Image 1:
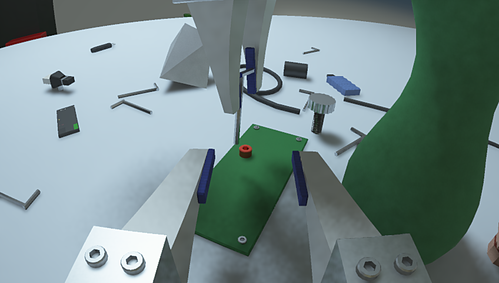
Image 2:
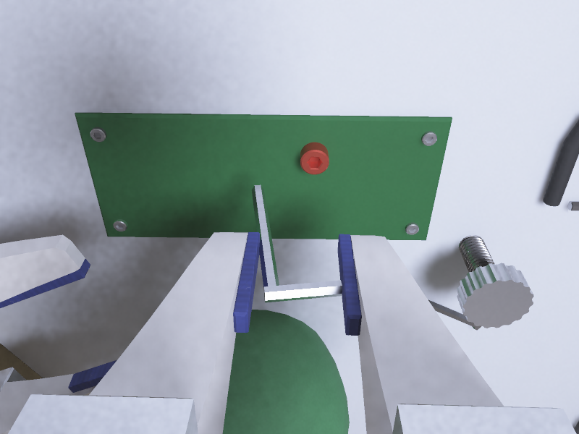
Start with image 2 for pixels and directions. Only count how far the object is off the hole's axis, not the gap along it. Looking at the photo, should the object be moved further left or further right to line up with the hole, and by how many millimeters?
Further right, 15 mm
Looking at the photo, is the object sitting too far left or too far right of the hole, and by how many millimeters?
Too far left, 15 mm
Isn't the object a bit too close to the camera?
No
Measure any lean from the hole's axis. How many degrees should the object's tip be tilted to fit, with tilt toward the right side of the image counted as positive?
8°
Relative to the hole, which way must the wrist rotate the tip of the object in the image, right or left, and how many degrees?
Right, 8 degrees
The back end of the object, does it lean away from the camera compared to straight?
No
